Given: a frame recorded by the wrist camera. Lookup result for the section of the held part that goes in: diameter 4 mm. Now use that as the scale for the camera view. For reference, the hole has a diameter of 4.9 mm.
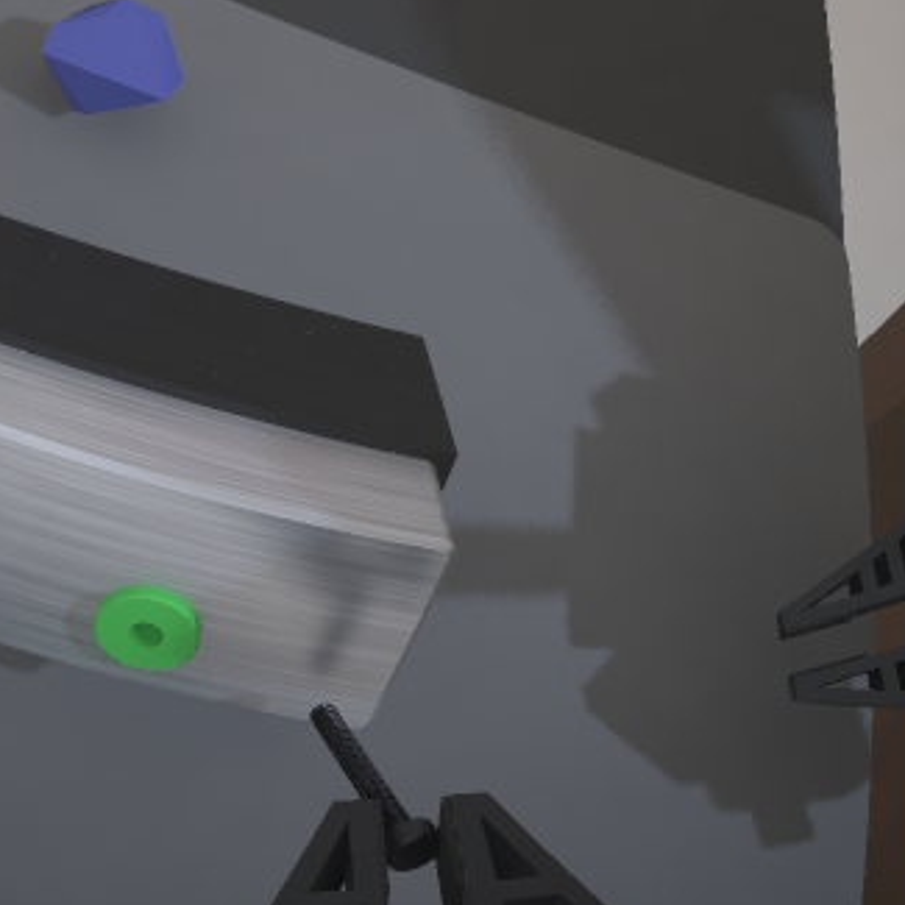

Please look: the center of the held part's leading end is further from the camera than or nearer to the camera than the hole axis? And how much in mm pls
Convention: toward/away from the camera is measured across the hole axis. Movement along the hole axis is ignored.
10.9 mm further

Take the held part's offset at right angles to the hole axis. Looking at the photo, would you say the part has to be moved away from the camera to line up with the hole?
No

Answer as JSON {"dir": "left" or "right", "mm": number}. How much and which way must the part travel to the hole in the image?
{"dir": "left", "mm": 24.8}

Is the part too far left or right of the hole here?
right

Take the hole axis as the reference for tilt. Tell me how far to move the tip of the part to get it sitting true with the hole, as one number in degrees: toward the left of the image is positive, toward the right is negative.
-20°

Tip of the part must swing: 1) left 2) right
2

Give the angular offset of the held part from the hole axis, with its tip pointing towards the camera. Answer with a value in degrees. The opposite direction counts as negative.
-3

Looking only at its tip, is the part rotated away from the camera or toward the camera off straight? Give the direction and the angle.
Away from the camera, 3°
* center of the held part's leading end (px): (322, 711)
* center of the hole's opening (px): (146, 635)
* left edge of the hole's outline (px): (128, 633)
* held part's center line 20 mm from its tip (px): (381, 802)
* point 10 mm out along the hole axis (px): (137, 681)
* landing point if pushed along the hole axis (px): (321, 699)
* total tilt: 20°
